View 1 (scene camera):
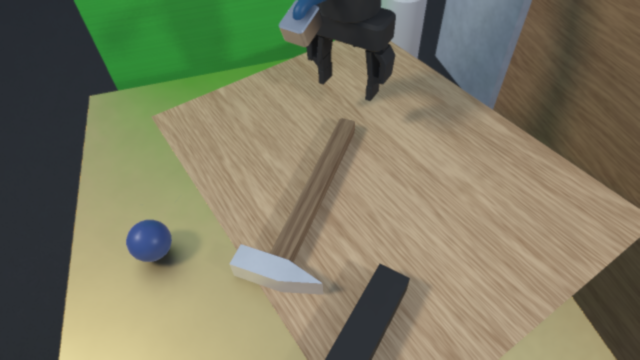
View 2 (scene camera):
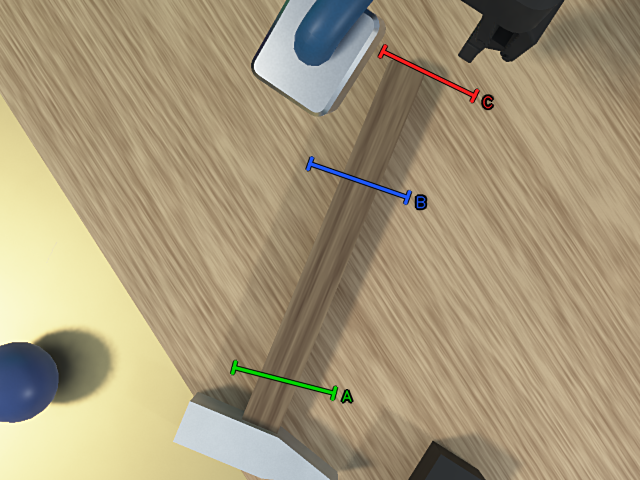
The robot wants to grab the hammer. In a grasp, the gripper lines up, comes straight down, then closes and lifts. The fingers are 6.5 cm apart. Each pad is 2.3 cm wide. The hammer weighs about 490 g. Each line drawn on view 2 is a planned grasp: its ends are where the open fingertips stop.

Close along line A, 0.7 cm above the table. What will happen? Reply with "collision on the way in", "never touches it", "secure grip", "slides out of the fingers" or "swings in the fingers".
secure grip
